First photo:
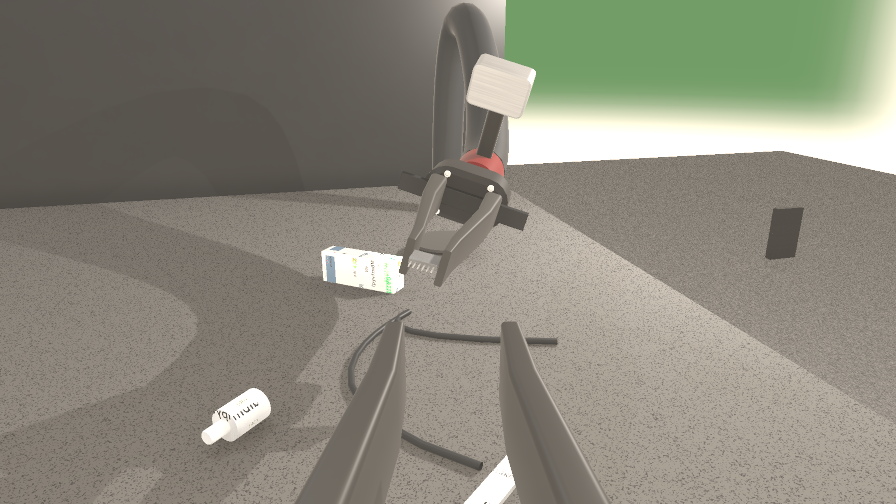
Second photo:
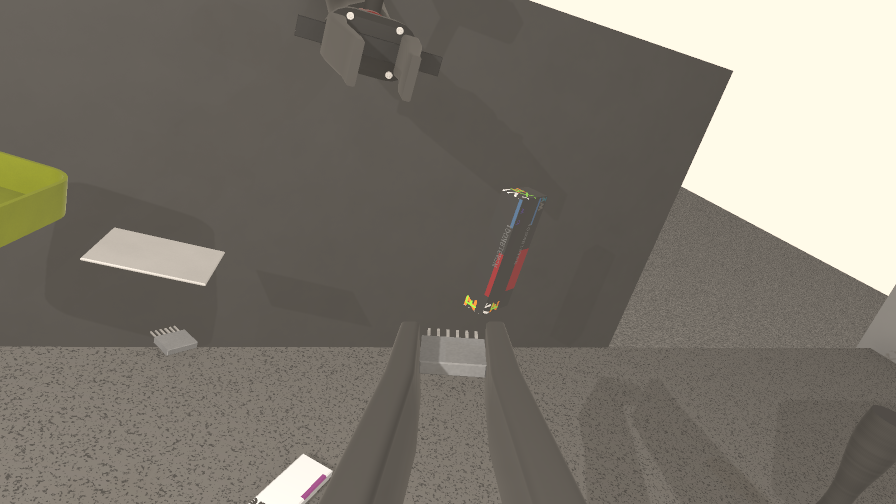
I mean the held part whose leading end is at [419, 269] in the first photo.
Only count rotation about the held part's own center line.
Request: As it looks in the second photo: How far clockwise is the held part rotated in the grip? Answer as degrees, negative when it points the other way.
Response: 4.3

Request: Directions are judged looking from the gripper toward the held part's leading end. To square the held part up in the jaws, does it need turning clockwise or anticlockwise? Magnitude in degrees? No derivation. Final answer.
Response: 4.3 degrees anticlockwise

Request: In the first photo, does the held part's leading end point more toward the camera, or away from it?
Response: toward

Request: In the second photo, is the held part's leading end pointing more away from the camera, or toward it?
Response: away
